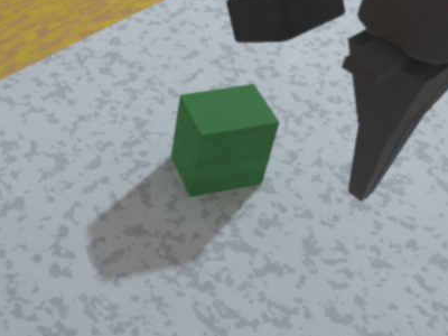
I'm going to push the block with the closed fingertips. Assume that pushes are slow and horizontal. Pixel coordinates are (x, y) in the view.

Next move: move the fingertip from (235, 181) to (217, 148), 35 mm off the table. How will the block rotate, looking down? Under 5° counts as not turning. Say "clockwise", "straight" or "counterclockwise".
clockwise
